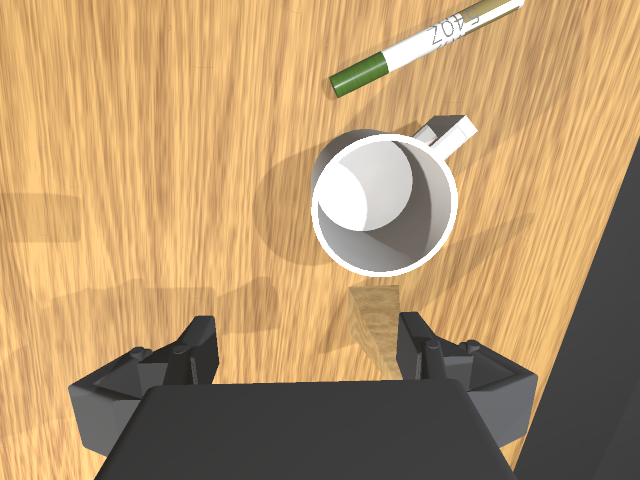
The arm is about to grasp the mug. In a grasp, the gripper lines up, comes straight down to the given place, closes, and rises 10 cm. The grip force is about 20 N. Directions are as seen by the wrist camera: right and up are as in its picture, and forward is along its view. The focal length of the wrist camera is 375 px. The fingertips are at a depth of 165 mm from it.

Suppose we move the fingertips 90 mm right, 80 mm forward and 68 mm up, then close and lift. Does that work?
Yes.

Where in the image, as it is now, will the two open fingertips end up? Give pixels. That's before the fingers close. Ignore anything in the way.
[390, 203] and [510, 201]

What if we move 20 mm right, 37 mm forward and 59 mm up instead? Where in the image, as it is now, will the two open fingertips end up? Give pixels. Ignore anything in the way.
[273, 211] and [420, 209]

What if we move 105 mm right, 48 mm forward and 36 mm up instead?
[425, 253] and [562, 251]

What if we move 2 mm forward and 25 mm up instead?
[218, 281] and [396, 278]

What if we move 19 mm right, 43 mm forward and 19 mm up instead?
[272, 284] and [415, 282]
